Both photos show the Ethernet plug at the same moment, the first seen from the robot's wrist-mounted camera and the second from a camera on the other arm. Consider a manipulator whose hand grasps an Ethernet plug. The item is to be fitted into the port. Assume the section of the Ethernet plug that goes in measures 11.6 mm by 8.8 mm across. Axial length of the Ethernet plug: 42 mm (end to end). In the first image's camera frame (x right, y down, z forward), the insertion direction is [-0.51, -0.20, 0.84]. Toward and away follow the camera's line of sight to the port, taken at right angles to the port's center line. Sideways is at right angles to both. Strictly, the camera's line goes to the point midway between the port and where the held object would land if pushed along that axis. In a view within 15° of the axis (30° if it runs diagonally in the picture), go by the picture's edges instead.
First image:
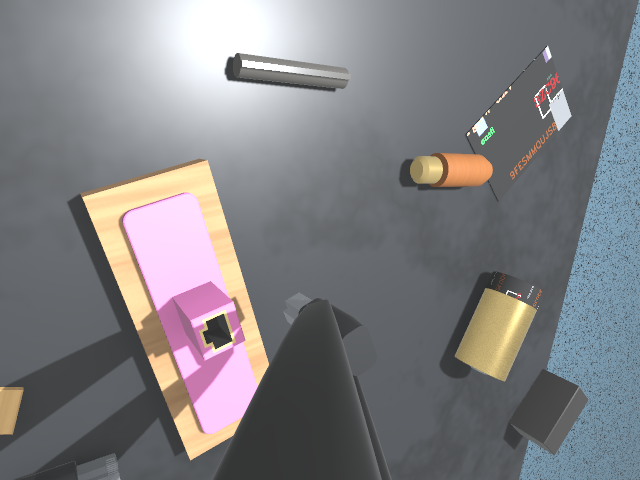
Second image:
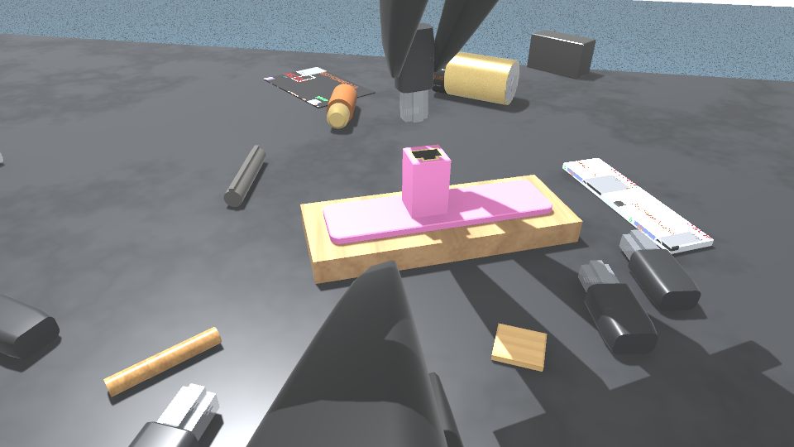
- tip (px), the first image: (297, 308)
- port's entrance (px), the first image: (219, 331)
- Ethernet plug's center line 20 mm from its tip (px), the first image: (323, 326)
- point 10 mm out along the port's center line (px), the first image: (228, 342)
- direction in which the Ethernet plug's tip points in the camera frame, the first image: [-0.50, -0.18, 0.85]
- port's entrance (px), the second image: (426, 153)
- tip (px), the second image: (413, 118)
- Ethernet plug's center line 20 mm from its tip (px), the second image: (413, 77)
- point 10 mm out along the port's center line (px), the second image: (427, 132)
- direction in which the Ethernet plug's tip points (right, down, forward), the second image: [0.02, 0.83, 0.56]
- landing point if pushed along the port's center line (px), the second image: (413, 127)
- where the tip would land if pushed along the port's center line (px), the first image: (291, 305)

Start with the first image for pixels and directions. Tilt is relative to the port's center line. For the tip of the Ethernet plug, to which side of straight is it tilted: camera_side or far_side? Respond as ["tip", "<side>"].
["tip", "far_side"]

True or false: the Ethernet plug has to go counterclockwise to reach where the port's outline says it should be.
False.

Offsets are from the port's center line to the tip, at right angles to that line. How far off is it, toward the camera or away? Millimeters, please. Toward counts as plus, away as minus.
-16.3 mm

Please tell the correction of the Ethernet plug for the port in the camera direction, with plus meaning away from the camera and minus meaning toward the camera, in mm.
-16.3 mm
